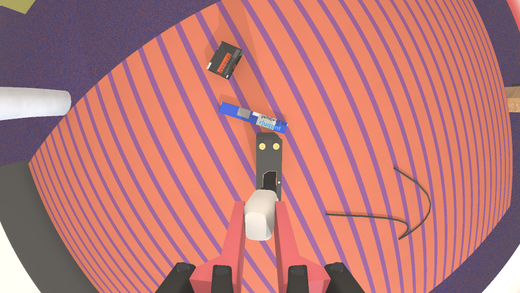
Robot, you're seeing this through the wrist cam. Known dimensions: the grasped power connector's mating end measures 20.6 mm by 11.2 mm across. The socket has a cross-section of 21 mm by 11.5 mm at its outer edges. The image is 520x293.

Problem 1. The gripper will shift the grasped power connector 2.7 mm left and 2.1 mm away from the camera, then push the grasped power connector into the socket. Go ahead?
Not yet. That move goes the wrong way. Tilt the grasped power connector's back end 11° right, pivoting on its leading end. Shift the grasped power connector 2.7 mm right and 2.1 mm away from the camera. Then slide it straight in.

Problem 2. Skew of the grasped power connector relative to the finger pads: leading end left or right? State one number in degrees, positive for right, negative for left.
+11

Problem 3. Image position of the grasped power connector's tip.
(268, 198)

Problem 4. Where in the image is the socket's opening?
(269, 182)

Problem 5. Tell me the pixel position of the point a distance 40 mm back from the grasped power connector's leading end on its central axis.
(256, 225)

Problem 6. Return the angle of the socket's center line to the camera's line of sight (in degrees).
17°

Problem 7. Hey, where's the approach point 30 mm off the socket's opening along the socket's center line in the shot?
(271, 193)

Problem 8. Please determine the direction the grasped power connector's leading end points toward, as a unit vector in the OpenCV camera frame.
[0.19, -0.11, 0.97]

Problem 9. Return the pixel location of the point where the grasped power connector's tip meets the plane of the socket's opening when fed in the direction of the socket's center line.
(266, 180)

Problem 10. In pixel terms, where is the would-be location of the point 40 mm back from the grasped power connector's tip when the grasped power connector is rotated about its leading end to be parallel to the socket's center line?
(271, 226)
